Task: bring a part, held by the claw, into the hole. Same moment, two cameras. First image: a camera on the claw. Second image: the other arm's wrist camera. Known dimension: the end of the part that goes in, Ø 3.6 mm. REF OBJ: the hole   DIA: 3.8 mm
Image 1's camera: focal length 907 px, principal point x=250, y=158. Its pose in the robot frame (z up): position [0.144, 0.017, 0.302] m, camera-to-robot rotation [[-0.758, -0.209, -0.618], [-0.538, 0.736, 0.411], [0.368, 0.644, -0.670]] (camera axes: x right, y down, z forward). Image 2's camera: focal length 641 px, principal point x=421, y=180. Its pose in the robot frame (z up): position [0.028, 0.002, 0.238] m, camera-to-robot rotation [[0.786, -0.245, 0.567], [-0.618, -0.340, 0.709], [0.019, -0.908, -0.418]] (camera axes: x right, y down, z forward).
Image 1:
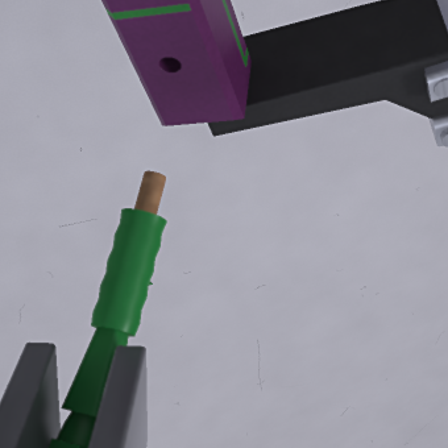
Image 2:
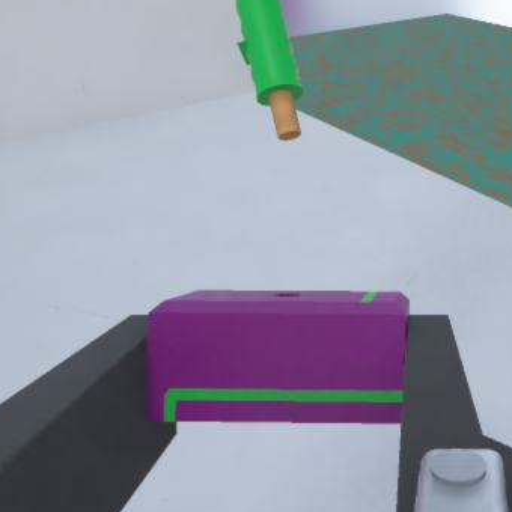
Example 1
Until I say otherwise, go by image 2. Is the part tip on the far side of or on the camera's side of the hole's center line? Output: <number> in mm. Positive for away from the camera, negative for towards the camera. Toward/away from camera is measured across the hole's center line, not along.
-1.3
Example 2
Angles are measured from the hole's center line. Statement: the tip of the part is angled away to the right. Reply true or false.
true
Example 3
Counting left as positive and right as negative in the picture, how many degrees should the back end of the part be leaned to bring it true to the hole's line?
-13°
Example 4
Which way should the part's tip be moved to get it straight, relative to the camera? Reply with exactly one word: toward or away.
away
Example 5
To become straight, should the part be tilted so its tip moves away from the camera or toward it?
It should be tilted so its tip moves away from the camera.
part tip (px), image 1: x=155, y=174
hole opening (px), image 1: x=170, y=65
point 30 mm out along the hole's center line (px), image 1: x=141, y=208
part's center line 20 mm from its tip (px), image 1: x=121, y=300
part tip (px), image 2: x=289, y=135
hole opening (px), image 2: x=287, y=295
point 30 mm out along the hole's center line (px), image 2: x=291, y=96
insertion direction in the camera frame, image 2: [0.00, 1.00, -0.06]
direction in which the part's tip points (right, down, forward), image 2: [0.27, 0.92, -0.27]
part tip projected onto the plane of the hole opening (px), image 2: x=287, y=296
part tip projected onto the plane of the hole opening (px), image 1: x=177, y=63
